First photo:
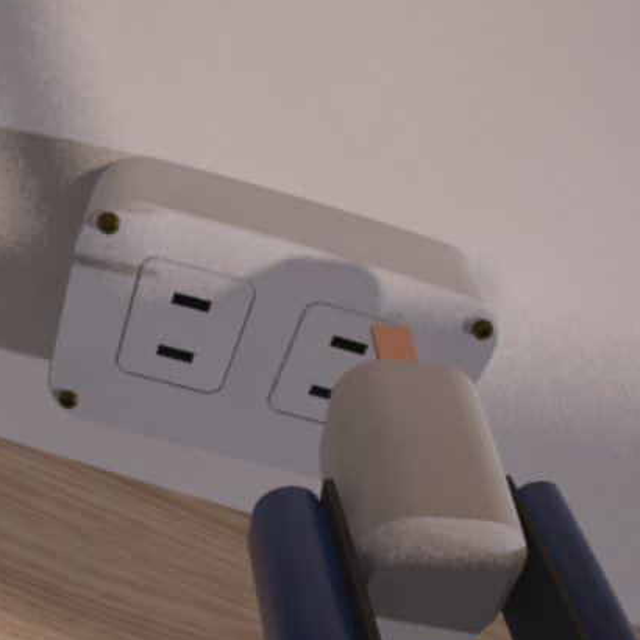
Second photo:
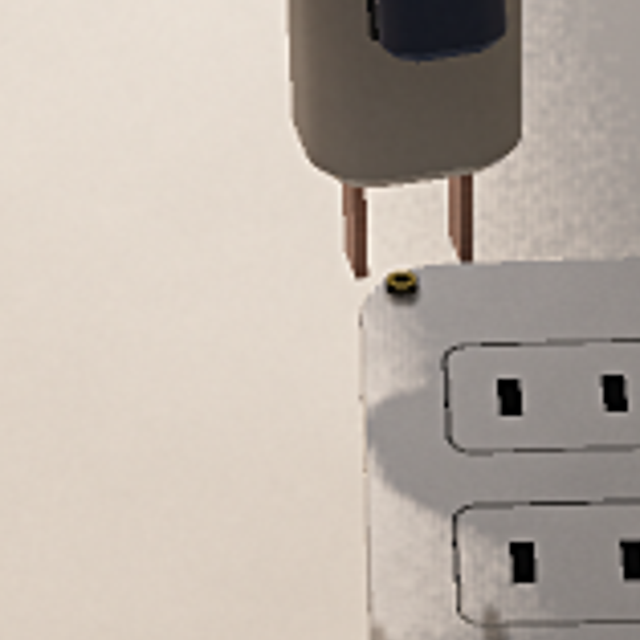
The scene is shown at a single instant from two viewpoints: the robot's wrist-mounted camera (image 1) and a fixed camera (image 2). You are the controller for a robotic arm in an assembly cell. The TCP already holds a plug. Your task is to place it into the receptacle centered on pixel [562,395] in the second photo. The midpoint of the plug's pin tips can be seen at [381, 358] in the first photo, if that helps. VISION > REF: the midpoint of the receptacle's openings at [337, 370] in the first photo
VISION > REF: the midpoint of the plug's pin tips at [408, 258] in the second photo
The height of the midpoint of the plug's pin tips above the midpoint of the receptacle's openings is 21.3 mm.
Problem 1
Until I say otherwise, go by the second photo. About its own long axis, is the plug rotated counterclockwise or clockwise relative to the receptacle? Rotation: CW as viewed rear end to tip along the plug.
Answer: Counterclockwise
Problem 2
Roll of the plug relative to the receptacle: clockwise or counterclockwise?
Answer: Counterclockwise
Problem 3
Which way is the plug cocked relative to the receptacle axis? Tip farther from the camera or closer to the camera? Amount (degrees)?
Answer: Closer, 1 deg
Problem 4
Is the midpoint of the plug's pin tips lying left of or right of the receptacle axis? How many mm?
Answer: Left, 18.3 mm
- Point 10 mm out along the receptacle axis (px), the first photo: [341, 400]
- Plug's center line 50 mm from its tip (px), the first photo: [427, 585]
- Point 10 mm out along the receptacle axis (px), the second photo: [562, 328]
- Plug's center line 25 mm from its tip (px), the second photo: [404, 76]
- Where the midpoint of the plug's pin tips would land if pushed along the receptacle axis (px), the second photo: [411, 403]
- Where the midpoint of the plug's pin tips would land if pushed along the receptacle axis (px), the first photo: [367, 295]
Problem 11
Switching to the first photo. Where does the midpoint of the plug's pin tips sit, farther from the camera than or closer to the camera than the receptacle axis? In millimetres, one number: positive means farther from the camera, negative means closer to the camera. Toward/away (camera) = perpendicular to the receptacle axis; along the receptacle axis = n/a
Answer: -16.3
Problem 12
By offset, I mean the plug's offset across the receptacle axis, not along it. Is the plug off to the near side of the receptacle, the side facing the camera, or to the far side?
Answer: near
